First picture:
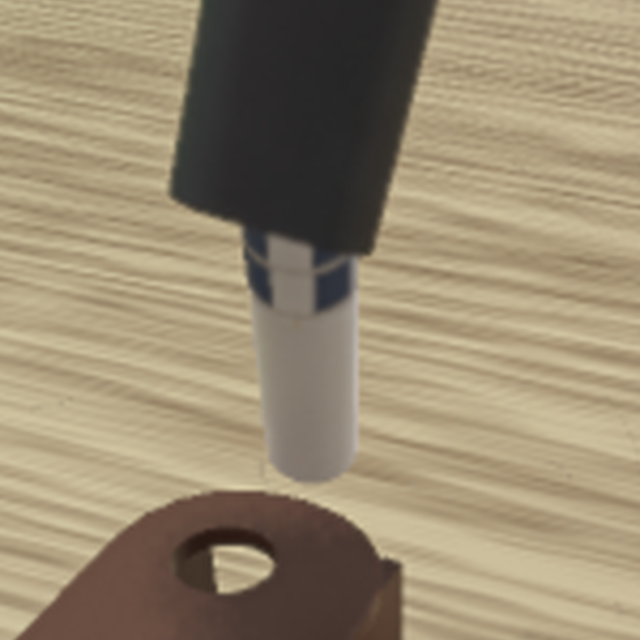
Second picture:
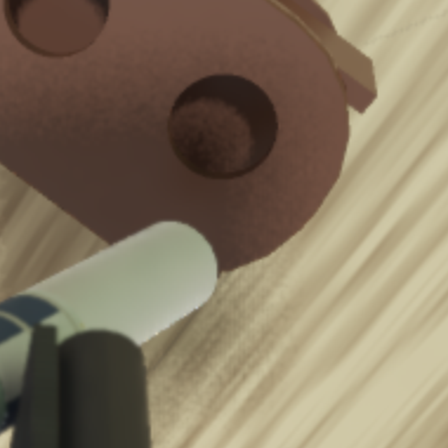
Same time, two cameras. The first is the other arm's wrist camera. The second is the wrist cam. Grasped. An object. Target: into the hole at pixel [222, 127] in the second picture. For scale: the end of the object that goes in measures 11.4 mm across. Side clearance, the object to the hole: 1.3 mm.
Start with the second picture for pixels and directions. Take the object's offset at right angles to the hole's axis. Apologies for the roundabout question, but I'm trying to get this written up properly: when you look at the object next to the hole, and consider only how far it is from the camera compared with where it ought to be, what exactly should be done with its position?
Move it closer to the camera

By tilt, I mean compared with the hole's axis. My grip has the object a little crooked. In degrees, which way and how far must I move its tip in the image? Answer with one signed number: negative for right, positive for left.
21°

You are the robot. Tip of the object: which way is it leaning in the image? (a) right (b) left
a
